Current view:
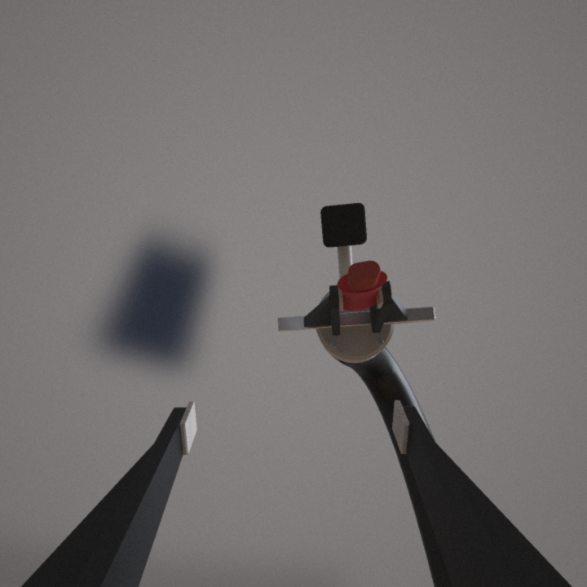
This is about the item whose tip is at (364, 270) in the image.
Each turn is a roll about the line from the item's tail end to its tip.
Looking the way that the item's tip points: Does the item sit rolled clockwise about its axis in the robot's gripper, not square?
Yes
